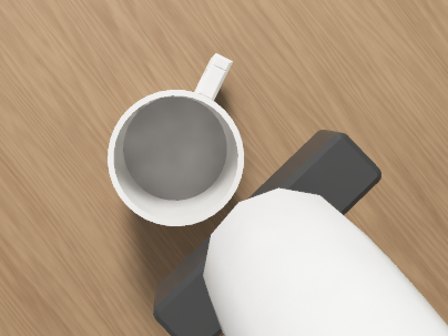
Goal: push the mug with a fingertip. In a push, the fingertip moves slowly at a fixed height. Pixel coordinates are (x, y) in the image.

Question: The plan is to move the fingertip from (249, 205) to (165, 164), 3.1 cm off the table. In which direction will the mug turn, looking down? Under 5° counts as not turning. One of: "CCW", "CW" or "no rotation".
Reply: CW
